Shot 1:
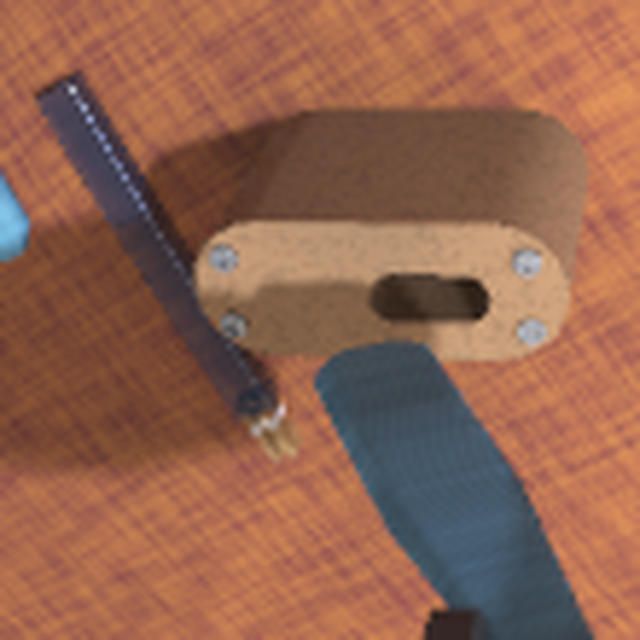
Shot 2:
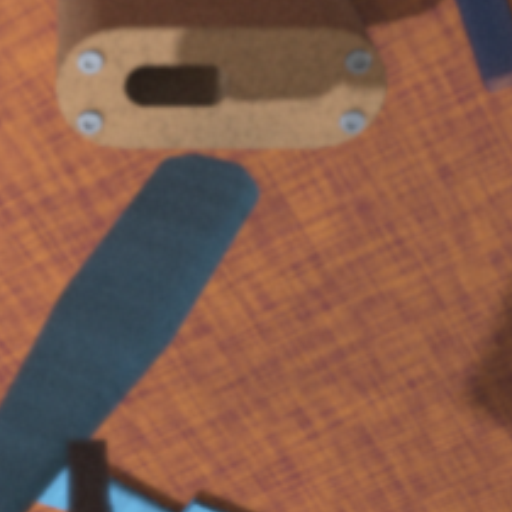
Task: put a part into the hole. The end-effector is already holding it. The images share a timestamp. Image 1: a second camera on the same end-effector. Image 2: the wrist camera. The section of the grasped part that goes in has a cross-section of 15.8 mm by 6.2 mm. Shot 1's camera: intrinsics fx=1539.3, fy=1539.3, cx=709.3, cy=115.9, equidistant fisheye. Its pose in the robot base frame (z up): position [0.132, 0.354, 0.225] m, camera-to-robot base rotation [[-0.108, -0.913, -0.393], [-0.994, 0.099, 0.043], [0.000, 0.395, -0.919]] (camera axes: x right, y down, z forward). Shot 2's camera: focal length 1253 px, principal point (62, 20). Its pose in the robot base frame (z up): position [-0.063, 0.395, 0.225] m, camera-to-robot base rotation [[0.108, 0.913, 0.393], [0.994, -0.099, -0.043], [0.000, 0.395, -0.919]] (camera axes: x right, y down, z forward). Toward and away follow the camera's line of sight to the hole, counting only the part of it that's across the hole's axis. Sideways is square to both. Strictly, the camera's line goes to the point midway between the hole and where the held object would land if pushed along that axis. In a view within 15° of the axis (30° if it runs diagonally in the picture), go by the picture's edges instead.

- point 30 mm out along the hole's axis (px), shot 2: (194, 179)
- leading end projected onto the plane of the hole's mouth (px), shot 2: (203, 104)
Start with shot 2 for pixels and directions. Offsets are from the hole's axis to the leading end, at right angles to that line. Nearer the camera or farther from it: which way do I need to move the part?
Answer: Nearer the camera.
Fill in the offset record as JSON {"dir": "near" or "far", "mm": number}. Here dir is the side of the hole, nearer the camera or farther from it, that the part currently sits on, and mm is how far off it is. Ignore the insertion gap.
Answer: {"dir": "far", "mm": 4.2}
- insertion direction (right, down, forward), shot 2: [0.00, -0.40, 0.92]
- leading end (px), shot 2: (217, 168)
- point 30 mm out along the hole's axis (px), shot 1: (390, 420)
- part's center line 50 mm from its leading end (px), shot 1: (495, 571)
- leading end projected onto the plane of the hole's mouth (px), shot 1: (395, 278)
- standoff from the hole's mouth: 21.0 mm
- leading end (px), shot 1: (366, 358)
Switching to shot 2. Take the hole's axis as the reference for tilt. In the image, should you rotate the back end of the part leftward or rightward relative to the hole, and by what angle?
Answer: Rightward, 27°
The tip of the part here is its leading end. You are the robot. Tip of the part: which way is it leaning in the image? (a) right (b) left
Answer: a
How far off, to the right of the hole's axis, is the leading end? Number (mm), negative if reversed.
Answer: 3.6
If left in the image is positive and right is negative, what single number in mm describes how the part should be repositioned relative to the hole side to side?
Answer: +3.6 mm
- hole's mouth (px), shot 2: (176, 86)
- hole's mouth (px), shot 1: (428, 299)
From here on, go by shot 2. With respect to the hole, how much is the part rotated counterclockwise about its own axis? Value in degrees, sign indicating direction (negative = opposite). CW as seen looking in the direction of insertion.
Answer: 0
